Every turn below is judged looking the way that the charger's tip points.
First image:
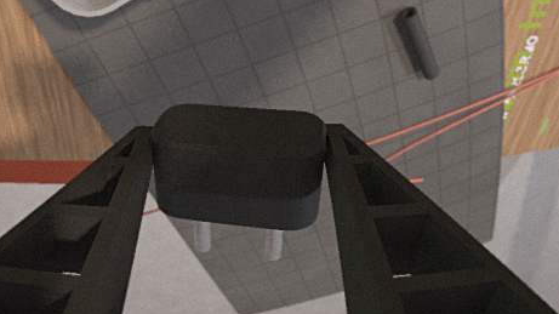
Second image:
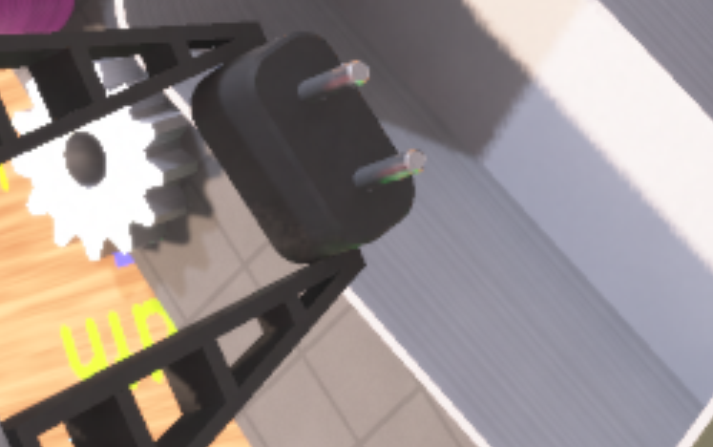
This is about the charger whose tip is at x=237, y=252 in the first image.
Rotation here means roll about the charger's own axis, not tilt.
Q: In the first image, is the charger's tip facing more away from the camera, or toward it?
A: Away
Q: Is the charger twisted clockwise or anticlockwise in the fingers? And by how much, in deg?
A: 10° clockwise
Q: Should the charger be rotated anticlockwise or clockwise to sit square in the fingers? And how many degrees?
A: 10° anticlockwise
